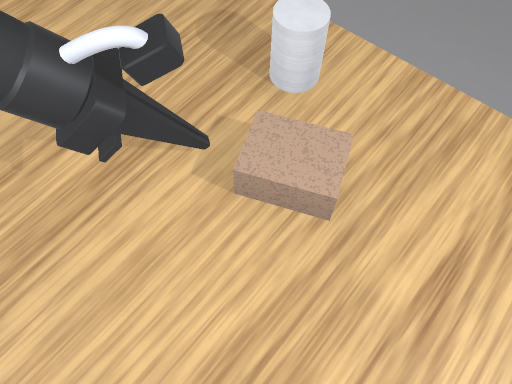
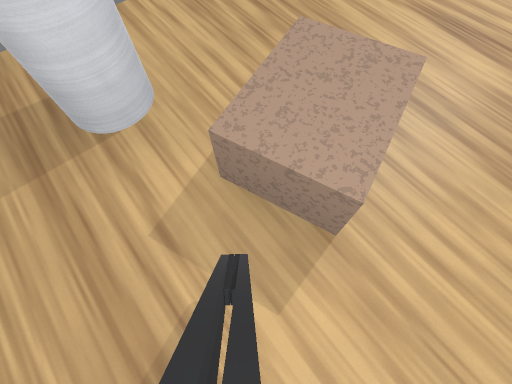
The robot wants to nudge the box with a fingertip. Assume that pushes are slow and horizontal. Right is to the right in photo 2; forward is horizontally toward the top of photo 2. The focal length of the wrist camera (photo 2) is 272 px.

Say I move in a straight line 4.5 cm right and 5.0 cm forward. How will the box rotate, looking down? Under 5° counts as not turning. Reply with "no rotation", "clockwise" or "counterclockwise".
counterclockwise
